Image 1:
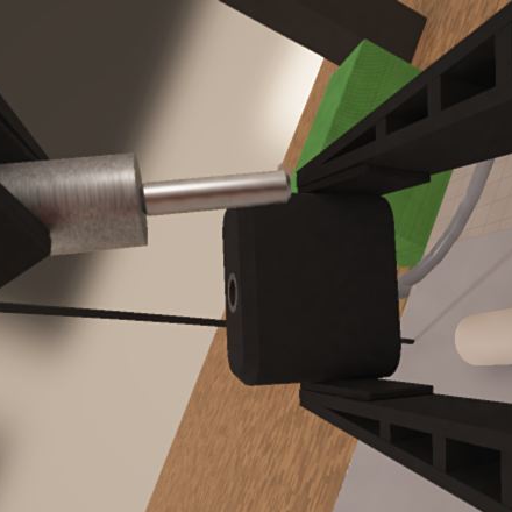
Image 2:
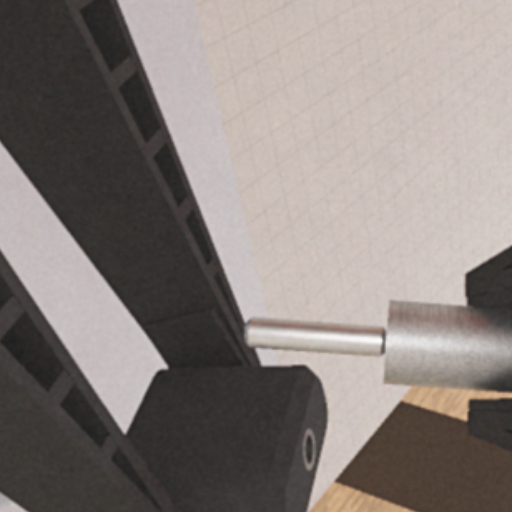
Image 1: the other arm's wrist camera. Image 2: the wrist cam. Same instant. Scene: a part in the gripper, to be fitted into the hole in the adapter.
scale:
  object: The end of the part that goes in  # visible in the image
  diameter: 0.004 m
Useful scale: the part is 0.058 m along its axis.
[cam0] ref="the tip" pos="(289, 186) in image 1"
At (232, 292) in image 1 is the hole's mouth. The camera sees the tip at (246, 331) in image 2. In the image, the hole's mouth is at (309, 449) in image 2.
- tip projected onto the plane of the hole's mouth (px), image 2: (243, 331)
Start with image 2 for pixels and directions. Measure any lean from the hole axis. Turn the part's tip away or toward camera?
away
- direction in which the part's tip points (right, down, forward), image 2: [-1.00, -0.07, -0.03]
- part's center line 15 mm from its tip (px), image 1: (166, 197)
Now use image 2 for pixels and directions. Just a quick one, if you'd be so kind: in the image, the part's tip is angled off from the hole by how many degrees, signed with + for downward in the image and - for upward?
-5°
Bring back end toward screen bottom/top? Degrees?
Toward screen top, 5°
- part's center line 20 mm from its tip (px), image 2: (401, 343)
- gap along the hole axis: 0 mm
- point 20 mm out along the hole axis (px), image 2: (430, 448)
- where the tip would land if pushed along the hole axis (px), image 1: (292, 186)
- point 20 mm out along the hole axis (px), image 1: (116, 294)
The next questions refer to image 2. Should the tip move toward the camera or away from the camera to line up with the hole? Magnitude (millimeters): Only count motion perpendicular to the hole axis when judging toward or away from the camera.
29 mm away
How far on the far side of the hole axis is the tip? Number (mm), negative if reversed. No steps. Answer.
-29
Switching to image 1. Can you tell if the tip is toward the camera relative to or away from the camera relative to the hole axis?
toward
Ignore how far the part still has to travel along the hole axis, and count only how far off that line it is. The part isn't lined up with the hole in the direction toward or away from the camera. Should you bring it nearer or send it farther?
Farther
